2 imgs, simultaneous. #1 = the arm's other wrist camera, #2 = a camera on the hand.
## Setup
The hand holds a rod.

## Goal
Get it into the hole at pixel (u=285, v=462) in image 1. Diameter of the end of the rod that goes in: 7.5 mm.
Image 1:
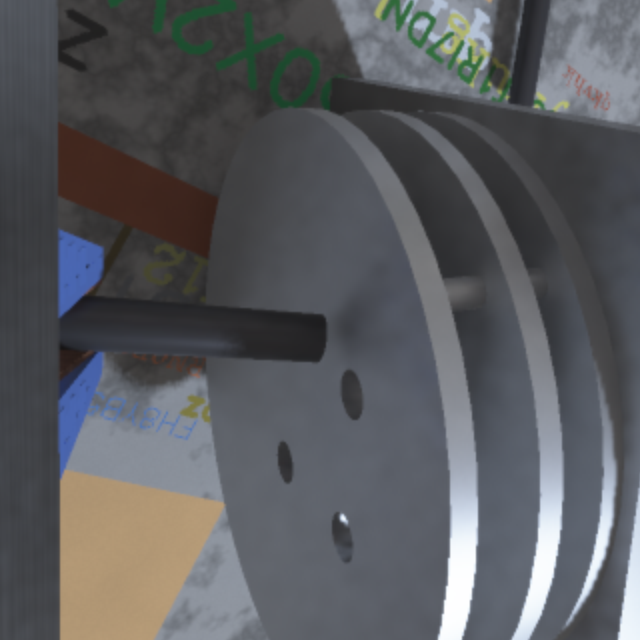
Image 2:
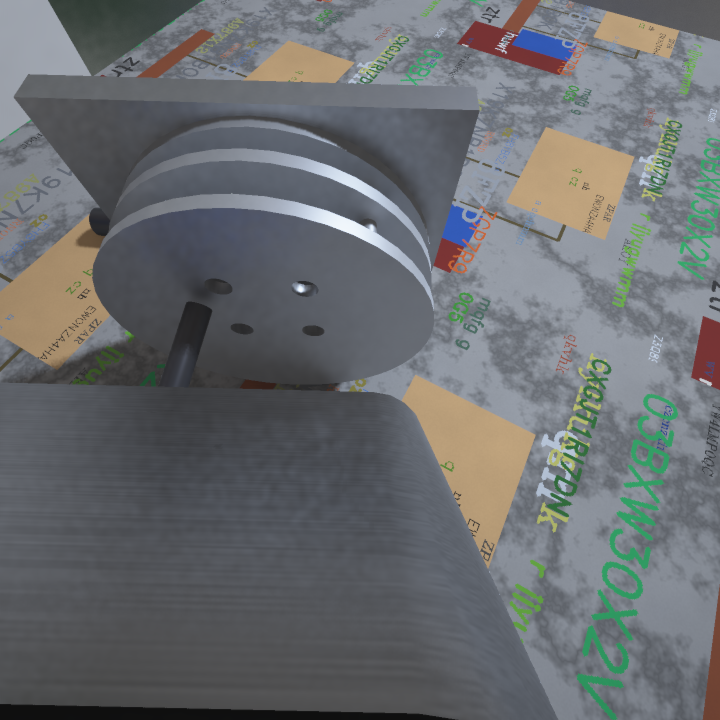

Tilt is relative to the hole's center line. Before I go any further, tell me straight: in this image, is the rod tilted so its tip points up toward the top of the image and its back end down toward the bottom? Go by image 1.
No

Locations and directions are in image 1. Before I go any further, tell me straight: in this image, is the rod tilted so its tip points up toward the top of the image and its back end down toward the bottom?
No

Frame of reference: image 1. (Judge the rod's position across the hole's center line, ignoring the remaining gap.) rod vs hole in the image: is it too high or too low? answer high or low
high

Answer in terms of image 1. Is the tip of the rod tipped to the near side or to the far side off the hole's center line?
Near side

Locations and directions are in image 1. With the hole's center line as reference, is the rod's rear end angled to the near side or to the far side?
Far side

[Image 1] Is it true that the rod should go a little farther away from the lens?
Yes

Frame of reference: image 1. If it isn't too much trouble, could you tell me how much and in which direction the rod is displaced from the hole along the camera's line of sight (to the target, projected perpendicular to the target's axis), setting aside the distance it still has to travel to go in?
31.4 mm toward the camera
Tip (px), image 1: (319, 338)
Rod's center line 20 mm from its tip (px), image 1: (187, 329)
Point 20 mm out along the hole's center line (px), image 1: (173, 489)
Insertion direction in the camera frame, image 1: [0.82, -0.03, 0.57]
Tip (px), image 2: (199, 307)
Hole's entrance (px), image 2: (313, 330)
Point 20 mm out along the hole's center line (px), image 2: (308, 385)
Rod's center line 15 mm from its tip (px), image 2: (183, 354)
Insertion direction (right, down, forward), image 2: [0.02, -0.91, 0.41]
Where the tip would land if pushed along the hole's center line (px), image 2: (201, 298)
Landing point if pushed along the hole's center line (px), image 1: (336, 335)
